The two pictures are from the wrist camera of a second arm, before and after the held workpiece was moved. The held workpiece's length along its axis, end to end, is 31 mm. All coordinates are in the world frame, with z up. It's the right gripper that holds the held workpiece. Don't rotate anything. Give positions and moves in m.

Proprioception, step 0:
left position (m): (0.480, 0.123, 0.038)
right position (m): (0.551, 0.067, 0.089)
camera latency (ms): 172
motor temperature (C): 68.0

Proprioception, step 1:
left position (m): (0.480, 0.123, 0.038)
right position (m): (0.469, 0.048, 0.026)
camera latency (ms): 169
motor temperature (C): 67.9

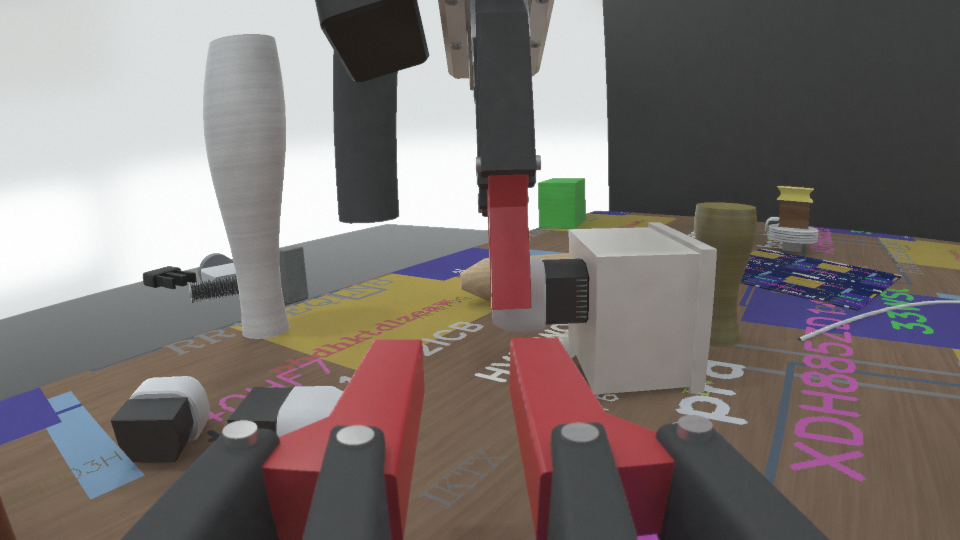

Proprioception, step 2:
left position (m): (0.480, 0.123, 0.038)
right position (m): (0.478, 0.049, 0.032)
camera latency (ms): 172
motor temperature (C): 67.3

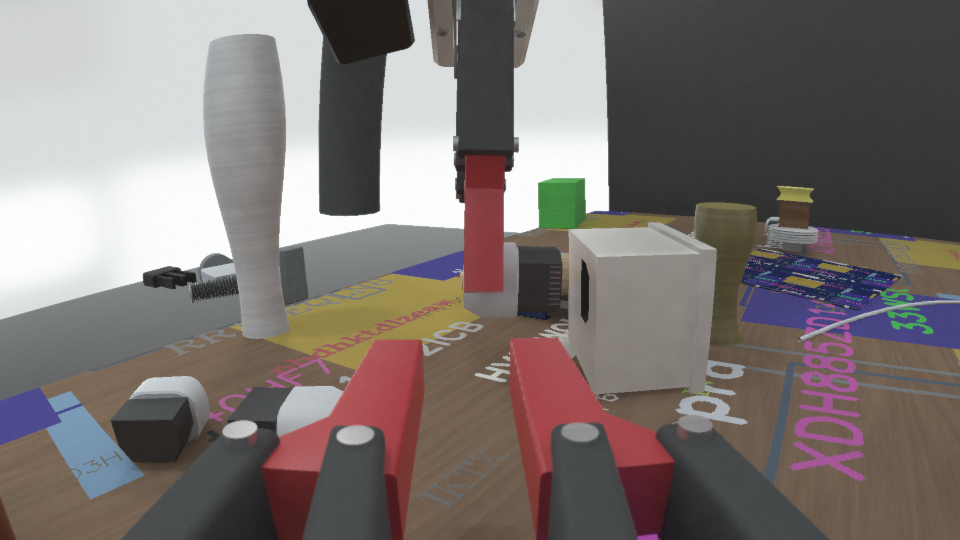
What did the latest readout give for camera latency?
172 ms
